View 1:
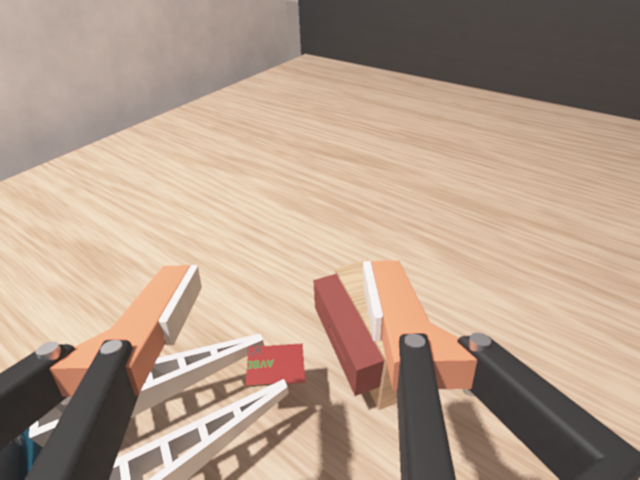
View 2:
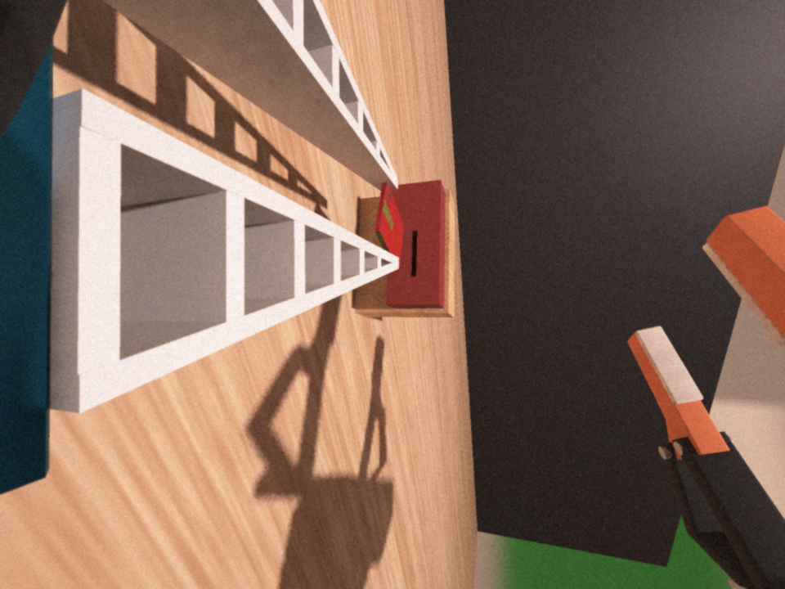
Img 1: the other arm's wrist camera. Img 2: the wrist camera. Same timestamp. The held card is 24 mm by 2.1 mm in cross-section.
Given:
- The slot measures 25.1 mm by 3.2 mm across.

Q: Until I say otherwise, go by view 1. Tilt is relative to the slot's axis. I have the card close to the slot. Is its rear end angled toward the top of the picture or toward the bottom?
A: Top
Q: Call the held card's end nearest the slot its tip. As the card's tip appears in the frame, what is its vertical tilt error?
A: Tip tilted down
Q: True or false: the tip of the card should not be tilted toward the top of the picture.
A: False
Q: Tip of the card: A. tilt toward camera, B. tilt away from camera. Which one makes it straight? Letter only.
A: B
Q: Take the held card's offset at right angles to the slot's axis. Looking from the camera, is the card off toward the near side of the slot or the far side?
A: Near side
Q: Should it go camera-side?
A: No.
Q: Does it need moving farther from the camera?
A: Yes.
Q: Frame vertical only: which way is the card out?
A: Toward the bottom
